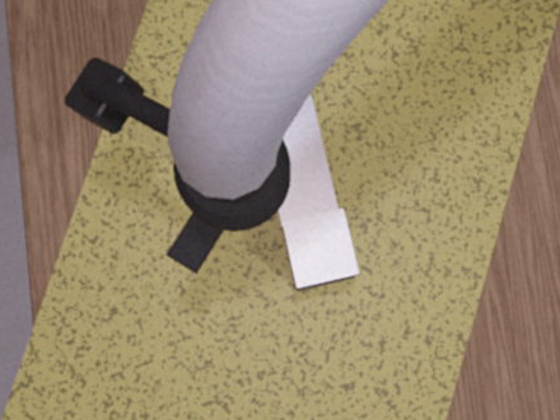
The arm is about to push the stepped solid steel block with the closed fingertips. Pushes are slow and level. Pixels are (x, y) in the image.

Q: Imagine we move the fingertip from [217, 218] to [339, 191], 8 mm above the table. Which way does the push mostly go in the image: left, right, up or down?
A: right

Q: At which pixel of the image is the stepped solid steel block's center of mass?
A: [311, 219]

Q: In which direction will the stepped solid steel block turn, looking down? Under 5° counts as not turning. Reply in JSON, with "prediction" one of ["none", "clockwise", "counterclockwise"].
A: {"prediction": "clockwise"}
